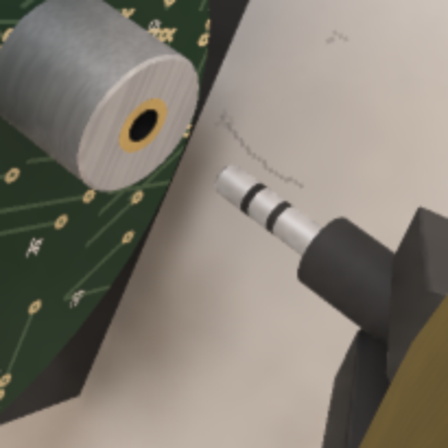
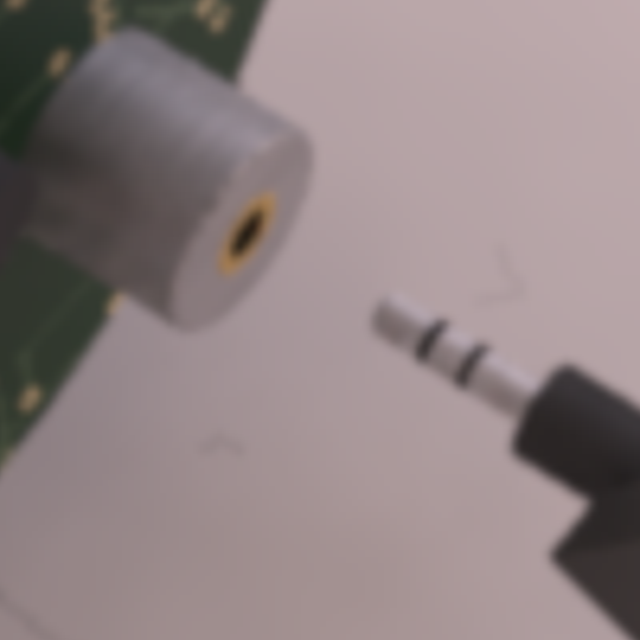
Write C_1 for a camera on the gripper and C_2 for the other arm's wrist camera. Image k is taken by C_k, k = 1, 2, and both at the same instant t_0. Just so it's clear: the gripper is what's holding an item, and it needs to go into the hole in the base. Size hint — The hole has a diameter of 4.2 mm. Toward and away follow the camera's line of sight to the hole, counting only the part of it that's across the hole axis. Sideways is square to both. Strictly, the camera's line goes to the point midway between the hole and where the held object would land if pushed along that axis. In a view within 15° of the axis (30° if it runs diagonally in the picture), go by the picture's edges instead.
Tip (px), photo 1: [223, 176]
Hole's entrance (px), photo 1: [143, 125]
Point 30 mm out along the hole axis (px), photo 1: [352, 280]
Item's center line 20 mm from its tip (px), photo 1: [369, 284]
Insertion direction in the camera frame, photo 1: [-0.77, -0.47, 0.43]
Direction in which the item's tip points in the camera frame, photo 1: [-0.77, -0.47, 0.43]
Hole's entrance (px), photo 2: [246, 233]
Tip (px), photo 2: [381, 310]
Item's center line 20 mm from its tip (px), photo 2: [611, 452]
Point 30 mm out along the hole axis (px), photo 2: [586, 445]
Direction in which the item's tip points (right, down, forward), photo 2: [-0.80, -0.52, 0.31]
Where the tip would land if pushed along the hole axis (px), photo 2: [252, 229]
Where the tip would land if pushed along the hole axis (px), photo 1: [147, 120]

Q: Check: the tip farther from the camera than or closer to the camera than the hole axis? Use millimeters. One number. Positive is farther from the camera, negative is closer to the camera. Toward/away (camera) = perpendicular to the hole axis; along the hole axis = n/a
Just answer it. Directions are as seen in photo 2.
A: +0.5
